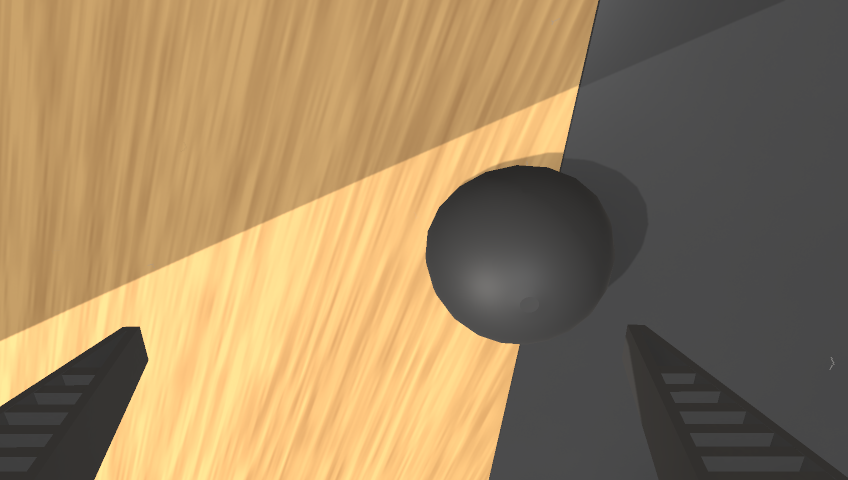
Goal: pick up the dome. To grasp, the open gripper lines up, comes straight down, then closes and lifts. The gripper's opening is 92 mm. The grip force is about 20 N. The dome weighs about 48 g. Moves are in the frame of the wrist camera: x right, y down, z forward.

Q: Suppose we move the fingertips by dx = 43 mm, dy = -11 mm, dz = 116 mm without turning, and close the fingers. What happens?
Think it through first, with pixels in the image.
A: Open fingertips: (393, 264) and (653, 263)
Their height above the table: 7 mm
Way in: clear.
The fingers overlap it by 26 mm from their tips.
Width at the pads: 65 mm
Once gripped, the pads press on it about 15° from head-on.
Weight: about 48 g
Center of mass: (522, 269), 1 mm horizontally from the middle of where it's gripped
The pads can hold that.
Answer: It's held firmly, and lifts cleanly.
